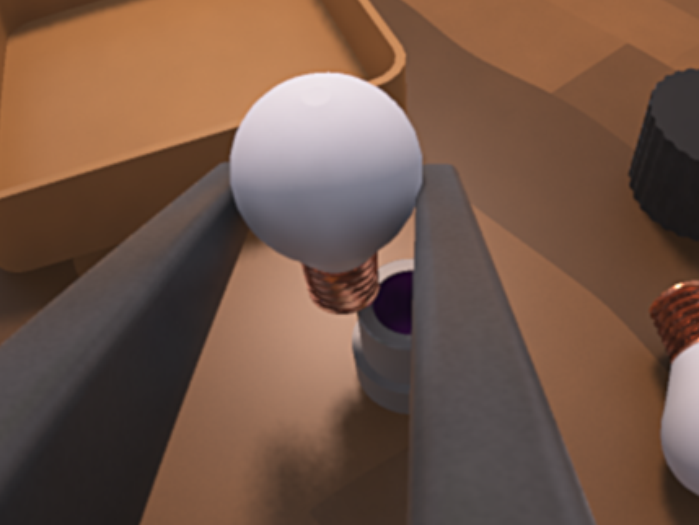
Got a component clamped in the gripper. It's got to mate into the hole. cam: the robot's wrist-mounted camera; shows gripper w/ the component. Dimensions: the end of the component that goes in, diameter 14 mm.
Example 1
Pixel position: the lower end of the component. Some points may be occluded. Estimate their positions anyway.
[343, 285]

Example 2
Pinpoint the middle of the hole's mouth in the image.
[410, 301]

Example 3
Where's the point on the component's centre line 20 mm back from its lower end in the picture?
[333, 217]

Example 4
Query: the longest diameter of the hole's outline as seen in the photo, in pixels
78

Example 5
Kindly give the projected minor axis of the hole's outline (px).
65

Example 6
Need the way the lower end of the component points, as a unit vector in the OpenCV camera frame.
[0.00, 0.76, 0.65]

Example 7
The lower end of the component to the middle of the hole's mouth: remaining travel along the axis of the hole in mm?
1 mm

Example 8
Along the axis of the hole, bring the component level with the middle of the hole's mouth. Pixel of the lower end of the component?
[344, 289]

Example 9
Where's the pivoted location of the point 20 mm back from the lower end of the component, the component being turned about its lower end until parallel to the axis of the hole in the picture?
[333, 219]

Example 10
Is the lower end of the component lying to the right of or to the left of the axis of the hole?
left

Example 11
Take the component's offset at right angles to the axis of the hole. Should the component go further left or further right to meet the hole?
right

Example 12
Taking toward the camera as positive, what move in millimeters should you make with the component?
4 mm

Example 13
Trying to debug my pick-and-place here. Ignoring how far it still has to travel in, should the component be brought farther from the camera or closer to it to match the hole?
Closer
